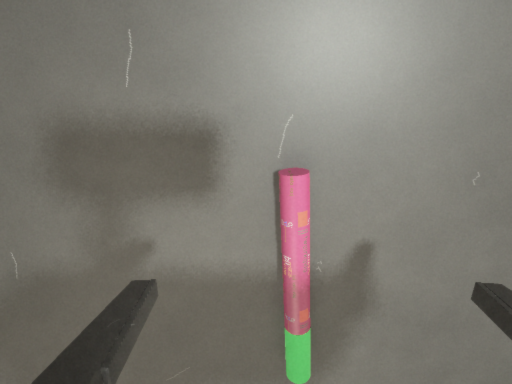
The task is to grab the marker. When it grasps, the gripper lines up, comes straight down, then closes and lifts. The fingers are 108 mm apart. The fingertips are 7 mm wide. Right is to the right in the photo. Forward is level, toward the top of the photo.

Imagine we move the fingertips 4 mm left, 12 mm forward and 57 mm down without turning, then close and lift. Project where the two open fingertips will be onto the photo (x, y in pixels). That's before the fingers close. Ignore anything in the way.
(184, 196) and (395, 198)

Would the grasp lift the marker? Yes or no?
No

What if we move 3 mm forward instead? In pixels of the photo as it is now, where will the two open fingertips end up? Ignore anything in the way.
(156, 279) and (474, 282)

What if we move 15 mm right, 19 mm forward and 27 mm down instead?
(210, 207) and (474, 209)

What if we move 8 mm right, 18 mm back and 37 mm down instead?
(202, 269) and (426, 271)

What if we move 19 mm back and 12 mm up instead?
(152, 358) and (481, 362)
